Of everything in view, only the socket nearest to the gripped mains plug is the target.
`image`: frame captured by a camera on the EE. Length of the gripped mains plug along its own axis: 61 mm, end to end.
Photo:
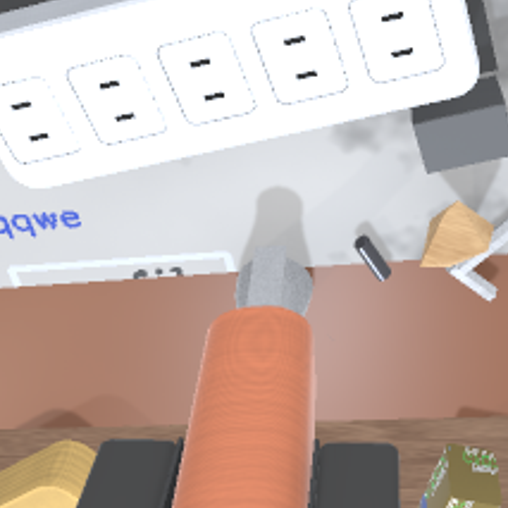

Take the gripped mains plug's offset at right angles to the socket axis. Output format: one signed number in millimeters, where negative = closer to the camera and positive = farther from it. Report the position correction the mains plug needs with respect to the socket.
-7.2
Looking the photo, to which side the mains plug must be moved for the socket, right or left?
Left
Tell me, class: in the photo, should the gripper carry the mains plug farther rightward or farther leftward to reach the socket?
It should carry it farther leftward.
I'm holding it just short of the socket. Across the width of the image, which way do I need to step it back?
To the left.
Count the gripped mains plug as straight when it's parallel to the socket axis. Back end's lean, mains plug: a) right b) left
a
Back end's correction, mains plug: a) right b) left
b
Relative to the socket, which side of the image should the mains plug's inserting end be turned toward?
Right
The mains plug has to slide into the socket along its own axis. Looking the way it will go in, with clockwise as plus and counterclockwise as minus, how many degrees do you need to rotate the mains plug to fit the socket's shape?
-15°
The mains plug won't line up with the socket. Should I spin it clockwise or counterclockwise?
Spin it 15° counterclockwise.
